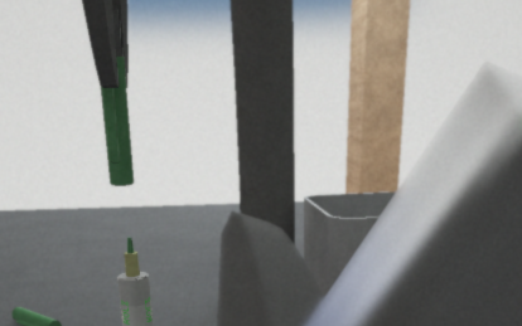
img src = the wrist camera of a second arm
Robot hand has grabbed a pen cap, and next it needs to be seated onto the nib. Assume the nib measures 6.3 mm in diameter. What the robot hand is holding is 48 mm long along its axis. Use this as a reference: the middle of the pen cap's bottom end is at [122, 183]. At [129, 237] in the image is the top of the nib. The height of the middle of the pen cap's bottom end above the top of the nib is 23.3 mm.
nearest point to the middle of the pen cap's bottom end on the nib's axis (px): [123, 182]
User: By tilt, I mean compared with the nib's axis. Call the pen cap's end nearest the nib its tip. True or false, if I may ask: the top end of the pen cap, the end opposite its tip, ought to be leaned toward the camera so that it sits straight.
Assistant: False
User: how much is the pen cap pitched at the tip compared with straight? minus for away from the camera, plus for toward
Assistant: -5°
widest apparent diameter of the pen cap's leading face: 24 px
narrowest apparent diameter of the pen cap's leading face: 5 px
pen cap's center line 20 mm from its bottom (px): [117, 133]
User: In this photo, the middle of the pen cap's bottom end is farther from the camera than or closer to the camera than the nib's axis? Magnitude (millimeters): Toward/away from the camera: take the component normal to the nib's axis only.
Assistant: Hard to tell from this view: probably between 15 mm closer and 3 mm closer. I'd look again from closer, or from another side.
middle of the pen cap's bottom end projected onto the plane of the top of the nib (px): [127, 239]
